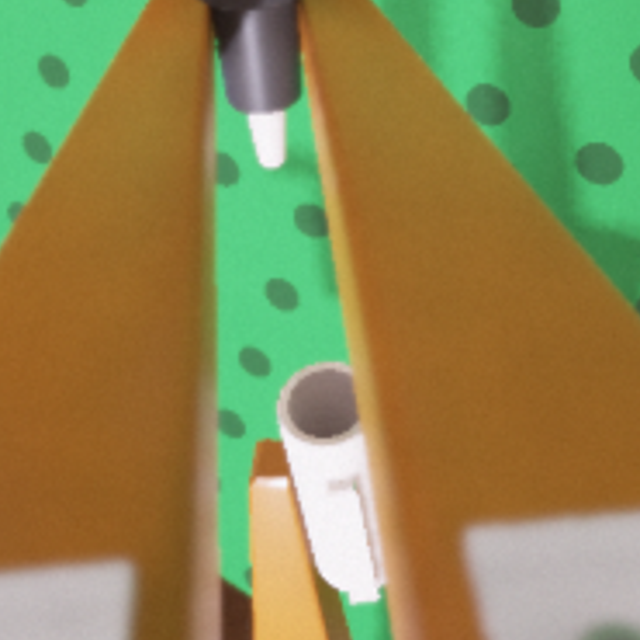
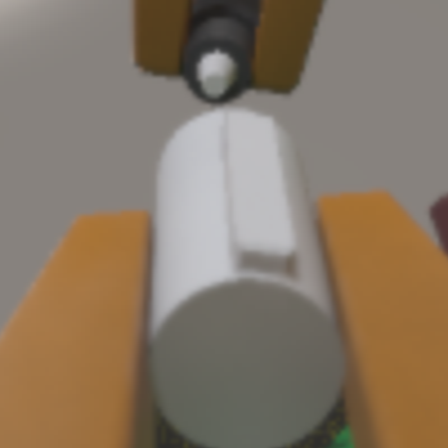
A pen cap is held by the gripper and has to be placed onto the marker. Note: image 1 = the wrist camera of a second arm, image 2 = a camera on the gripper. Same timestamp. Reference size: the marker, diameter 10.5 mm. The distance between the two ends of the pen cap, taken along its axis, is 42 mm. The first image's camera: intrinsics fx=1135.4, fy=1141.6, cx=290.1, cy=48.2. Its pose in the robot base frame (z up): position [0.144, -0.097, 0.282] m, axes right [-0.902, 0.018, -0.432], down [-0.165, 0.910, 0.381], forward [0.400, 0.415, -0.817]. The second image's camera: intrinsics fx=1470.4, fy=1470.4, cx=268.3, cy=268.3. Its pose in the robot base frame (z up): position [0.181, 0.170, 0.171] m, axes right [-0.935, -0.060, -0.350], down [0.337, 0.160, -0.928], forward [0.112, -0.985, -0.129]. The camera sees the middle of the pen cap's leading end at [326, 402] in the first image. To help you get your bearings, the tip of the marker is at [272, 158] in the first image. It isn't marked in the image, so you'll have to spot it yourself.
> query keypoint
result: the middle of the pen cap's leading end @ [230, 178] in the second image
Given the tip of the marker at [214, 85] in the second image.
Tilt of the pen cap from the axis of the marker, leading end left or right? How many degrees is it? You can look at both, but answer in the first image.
4.0 degrees left
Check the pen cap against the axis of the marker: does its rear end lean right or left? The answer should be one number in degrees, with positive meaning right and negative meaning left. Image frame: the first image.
+4.0
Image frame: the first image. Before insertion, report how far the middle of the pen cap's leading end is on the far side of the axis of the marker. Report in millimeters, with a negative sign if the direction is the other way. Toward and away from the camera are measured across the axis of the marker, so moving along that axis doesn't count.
0
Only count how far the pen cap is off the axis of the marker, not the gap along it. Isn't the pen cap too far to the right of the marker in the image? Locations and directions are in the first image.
Yes
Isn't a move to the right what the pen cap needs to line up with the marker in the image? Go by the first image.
No
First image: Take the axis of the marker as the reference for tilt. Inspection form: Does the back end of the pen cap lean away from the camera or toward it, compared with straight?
The back end leans 5.1° away from the camera.
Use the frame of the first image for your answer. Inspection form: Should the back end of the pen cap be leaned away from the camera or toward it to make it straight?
The back end should be leaned 5.1° toward the camera.
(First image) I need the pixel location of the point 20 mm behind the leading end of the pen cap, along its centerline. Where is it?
[342, 476]
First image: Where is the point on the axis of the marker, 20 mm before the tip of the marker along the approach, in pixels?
[286, 275]
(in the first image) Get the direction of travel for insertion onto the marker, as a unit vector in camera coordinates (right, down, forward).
[-0.09, -0.84, -0.54]
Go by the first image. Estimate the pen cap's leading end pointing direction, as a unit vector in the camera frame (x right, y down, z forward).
[-0.15, -0.78, -0.61]
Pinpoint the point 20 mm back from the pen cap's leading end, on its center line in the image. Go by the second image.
[237, 254]
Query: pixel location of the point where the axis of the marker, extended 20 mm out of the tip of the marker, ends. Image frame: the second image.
[207, 116]
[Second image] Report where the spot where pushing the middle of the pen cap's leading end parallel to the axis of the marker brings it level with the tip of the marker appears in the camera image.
[241, 91]
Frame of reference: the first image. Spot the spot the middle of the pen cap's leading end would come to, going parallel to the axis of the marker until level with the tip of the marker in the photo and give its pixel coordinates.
[300, 154]
